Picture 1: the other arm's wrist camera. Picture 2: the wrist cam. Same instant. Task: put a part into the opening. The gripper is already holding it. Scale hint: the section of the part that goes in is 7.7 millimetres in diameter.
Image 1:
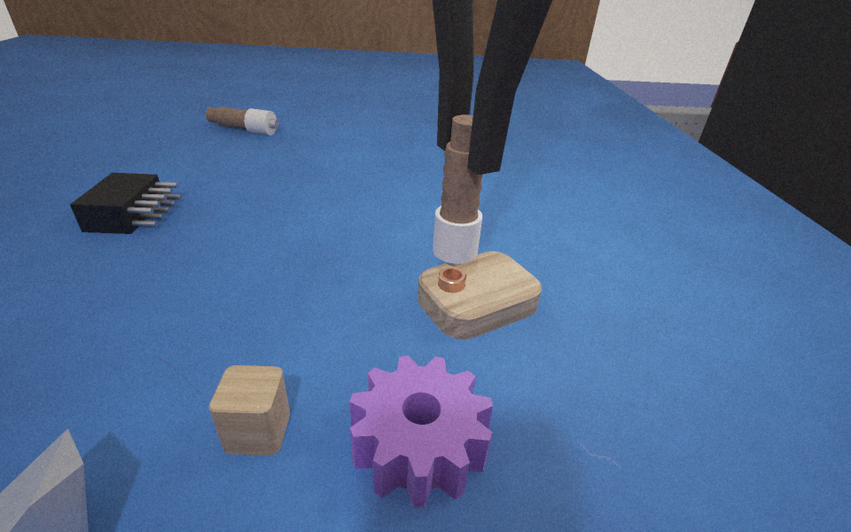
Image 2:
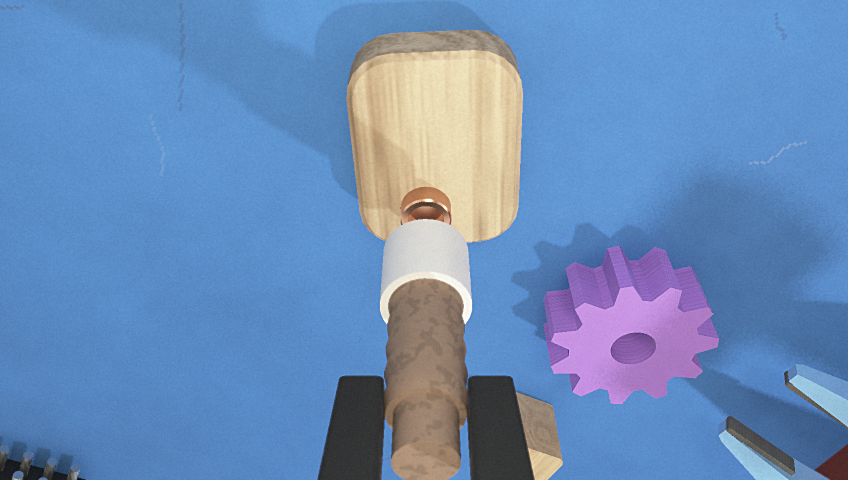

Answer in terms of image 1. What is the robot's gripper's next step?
It's lined up and straight, so push it straight in.
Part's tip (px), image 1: x=453, y=261
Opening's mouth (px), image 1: x=452, y=274
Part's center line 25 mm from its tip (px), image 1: x=459, y=211
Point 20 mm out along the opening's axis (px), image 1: x=456, y=236
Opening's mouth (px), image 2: x=425, y=221
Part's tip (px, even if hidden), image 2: x=425, y=238
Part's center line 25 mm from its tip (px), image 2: x=425, y=311
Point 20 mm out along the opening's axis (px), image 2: x=425, y=274
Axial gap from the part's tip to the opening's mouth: 7 mm
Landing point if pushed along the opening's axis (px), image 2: x=425, y=221
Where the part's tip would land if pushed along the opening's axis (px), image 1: x=452, y=274
